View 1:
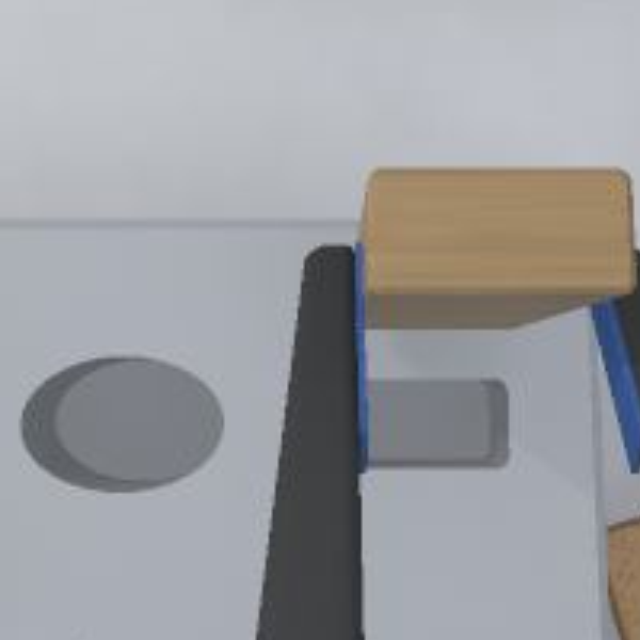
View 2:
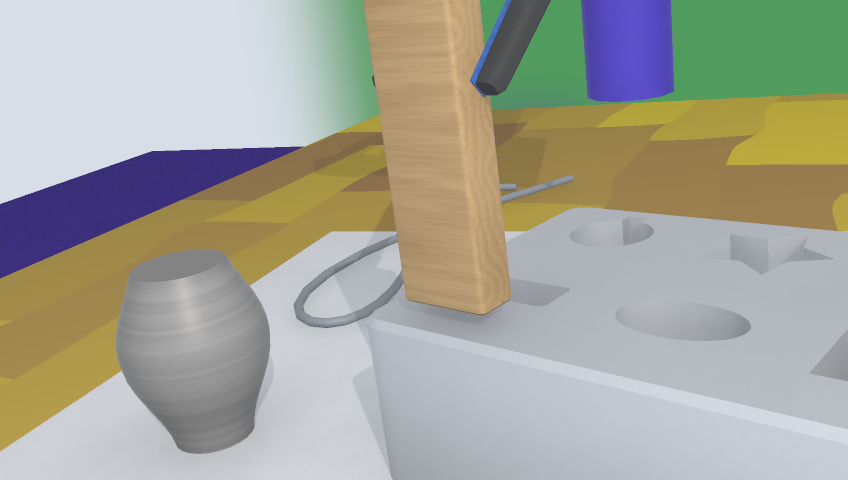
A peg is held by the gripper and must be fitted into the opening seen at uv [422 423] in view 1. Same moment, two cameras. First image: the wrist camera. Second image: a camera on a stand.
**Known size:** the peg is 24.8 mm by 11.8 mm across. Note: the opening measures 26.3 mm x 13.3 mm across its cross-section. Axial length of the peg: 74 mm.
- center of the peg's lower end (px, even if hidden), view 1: [436, 290]
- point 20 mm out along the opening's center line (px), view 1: [432, 428]
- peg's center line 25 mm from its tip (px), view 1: [451, 275]
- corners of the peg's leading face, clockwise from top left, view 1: [358, 255], [512, 255], [514, 325], [358, 325]
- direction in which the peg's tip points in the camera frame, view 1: [0.00, 0.20, 0.98]
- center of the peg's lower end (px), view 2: [458, 300]
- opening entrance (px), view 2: [514, 290]
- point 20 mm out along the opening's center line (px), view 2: [507, 215]
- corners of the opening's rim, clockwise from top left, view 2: [459, 291], [489, 274], [572, 288], [542, 307]
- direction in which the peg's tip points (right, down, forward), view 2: [0.13, 0.95, 0.30]
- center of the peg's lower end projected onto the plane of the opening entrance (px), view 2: [460, 317]
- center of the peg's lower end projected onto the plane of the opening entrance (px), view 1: [433, 292]
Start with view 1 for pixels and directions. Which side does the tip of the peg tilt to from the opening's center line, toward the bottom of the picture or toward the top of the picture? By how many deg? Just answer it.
0°
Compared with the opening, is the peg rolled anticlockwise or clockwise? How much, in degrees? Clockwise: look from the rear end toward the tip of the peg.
0°
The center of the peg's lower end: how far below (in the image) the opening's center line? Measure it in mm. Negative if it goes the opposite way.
-19.8
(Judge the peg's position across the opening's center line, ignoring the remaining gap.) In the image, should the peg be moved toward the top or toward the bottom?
Bottom
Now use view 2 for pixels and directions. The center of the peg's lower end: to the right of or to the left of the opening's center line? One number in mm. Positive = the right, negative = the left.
-14.3
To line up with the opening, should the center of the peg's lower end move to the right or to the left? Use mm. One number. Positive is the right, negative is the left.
14.3
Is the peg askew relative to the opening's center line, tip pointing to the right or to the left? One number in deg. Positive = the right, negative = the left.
0
